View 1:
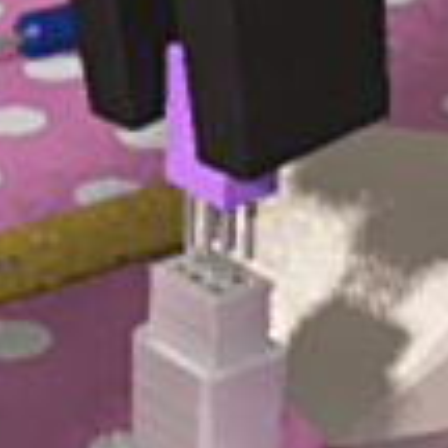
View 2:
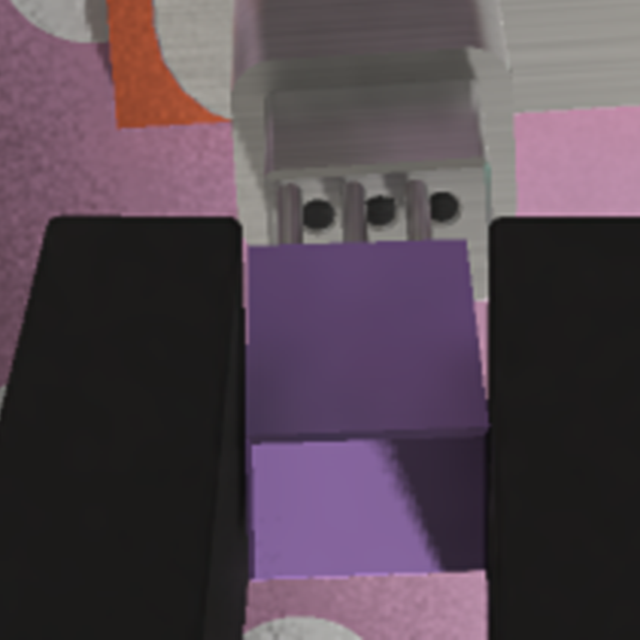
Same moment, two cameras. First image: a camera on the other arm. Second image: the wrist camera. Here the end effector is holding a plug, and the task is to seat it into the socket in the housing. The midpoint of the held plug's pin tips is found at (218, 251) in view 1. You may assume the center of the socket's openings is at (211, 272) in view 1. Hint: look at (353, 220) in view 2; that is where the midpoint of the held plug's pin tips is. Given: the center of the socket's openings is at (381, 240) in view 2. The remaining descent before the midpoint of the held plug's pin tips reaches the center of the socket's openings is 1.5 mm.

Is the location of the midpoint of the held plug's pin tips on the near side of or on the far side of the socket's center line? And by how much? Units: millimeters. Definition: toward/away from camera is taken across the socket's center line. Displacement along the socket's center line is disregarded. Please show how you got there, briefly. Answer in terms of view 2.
View 2: leading end at (353, 220), socket at (381, 240)
View 1: leading end at (218, 251), socket at (211, 272)
Let g be the gap along the axis, d the offset away from view 2's camera, and s the offset to the right in view 2
s ≈ -1.5 mm
In view 2 it looks -1.2 mm out along the axis: 0.52 g + 0.85 d + 0.01 s = -1.2
In view 1 it looks 2.5 mm out along the axis: 0.89 g - 0.29 d - 0.34 s = 2.5
Solving: g = 1.5 mm, d = -2.3 mm
Final answer: near side, 2.3 mm
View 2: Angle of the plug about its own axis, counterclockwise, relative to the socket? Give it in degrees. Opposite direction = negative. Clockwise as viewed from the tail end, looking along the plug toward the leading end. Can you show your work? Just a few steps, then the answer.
Across its leading end, its midline runs from (281, 222) to (424, 217)
Matched to the socket, that would run from (281, 224) to (424, 215)
So it's rolled about 2° clockwise
Final answer: -2
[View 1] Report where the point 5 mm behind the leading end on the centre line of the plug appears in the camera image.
(220, 214)
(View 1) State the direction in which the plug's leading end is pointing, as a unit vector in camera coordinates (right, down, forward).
[0.06, 0.82, 0.57]
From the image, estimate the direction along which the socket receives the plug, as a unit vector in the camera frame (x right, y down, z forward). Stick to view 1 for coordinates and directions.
[0.06, 0.82, 0.57]
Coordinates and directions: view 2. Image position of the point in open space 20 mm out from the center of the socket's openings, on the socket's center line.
(396, 455)
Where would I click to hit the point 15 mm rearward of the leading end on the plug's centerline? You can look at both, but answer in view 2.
(361, 377)
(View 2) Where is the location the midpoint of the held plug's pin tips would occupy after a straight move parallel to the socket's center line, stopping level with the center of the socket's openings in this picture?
(352, 206)
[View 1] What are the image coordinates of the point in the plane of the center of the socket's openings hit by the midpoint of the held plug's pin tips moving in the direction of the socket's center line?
(218, 262)
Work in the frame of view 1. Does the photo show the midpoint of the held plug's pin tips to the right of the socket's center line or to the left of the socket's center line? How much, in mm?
right, 0.8 mm
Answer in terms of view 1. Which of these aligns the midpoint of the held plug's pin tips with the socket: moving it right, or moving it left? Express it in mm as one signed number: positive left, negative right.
0.8
